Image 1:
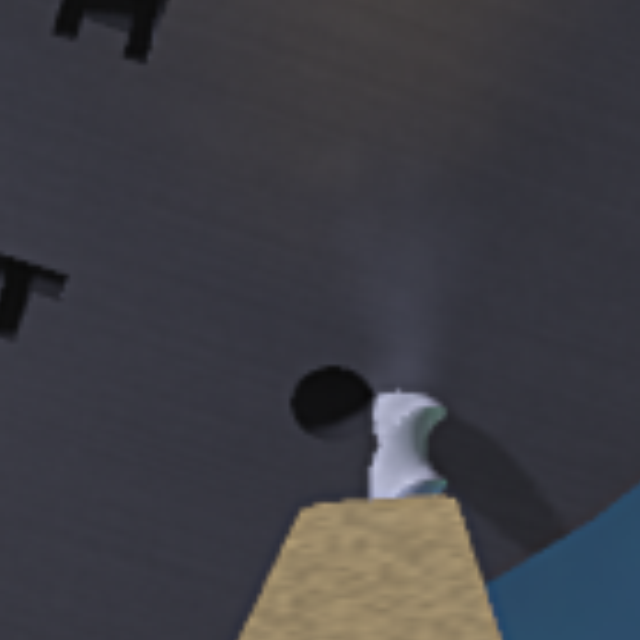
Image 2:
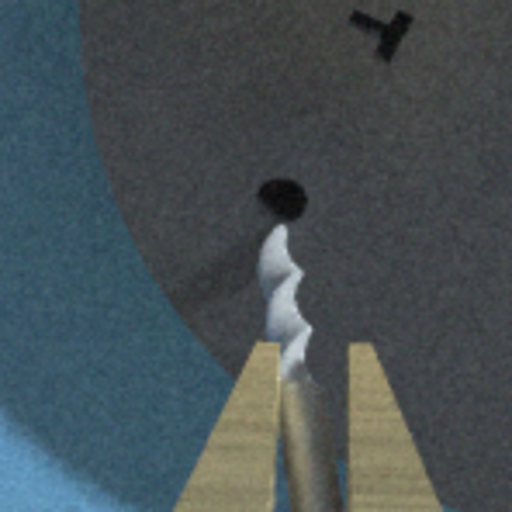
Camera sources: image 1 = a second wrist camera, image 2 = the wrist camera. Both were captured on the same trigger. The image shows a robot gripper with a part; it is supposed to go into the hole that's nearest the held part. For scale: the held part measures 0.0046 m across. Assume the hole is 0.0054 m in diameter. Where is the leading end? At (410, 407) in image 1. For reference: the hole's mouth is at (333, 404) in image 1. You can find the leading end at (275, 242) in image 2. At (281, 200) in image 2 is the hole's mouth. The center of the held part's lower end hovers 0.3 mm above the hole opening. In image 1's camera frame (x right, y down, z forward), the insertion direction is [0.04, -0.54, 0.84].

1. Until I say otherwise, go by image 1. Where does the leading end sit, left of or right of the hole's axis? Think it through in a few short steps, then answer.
Leading end at (410, 407), hole at (333, 404)
Gap along the axis ≈ 0.3 mm
Pushed straight in, it lands at (410, 405)
Its miss has a component of 76.7 px right
Scale that way ≈ 15.85 px/mm
Offset = 76.7 / 15.85 = 4.8 mm
Answer: Right
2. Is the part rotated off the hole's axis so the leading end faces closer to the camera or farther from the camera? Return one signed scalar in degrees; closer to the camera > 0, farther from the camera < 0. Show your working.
If it were straight, the part would be seen about 28° from end-on
It's seen about 22° from end-on
Its tail end leans 28 - 22 = 6° closer to the camera, so its leading end points farther from the camera
Answer: -6
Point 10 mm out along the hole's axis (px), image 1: (328, 481)
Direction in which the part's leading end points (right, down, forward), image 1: [0.04, -0.44, 0.89]
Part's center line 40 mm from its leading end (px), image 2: (308, 453)
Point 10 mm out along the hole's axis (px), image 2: (278, 245)
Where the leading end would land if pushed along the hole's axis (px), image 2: (275, 241)
